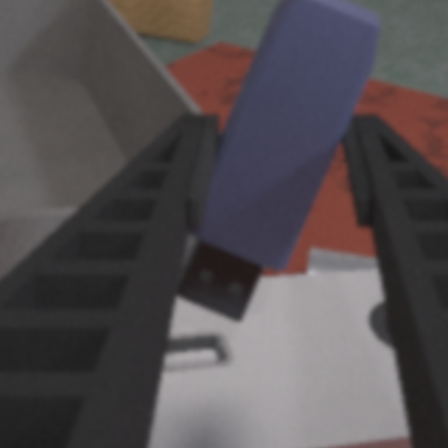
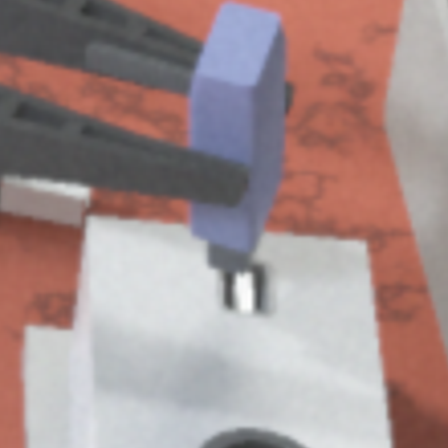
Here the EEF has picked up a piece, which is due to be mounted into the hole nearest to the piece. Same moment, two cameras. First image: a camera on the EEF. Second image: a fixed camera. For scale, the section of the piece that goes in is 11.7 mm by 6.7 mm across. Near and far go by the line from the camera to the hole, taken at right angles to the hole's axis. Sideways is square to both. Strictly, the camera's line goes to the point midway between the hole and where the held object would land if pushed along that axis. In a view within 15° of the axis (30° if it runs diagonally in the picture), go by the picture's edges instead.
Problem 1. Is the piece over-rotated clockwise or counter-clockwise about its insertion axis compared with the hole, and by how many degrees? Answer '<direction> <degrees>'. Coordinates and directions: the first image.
clockwise 18.5
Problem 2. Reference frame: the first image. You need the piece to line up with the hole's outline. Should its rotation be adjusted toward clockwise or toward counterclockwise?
It should be adjusted toward counterclockwise.
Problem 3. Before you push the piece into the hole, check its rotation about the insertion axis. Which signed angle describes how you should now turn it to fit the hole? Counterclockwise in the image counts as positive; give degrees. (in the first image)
+18.5°
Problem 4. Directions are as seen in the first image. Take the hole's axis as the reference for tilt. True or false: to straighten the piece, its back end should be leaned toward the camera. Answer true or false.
false
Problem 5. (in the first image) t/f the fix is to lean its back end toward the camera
false
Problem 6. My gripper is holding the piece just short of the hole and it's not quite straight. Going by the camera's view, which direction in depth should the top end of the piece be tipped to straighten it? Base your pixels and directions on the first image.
Away from the camera
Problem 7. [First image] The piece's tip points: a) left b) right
a
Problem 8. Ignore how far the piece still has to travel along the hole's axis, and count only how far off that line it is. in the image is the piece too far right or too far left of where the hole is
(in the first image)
too far right
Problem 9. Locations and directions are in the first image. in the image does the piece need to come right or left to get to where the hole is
left
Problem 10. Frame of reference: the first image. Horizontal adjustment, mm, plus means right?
-3 mm
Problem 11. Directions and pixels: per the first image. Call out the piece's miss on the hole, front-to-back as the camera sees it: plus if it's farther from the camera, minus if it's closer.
-2 mm
